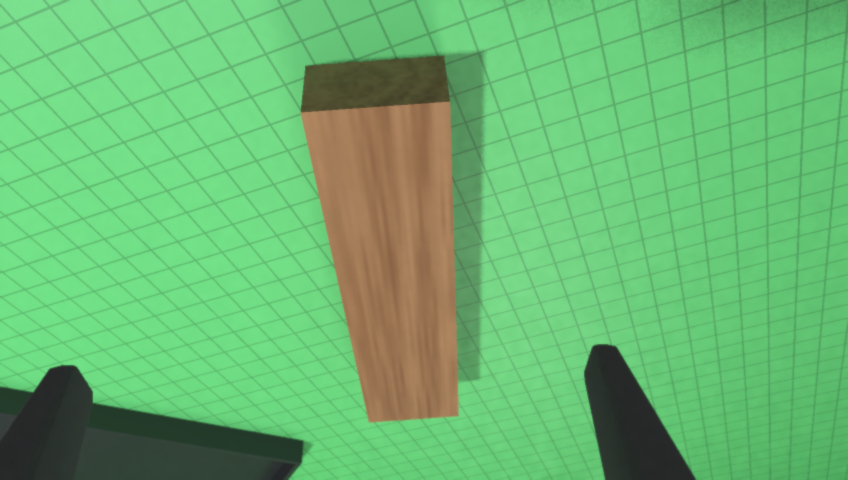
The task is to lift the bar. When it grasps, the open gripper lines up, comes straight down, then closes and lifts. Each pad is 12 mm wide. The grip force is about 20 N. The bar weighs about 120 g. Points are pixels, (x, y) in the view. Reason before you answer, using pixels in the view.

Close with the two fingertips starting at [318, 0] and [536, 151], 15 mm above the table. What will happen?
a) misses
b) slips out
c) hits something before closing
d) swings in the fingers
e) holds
Way in: clear.
The fingers overlap it by 9 mm from their tips.
They meet a corner or a slope.
That's too steep for friction to hold.
Answer: b
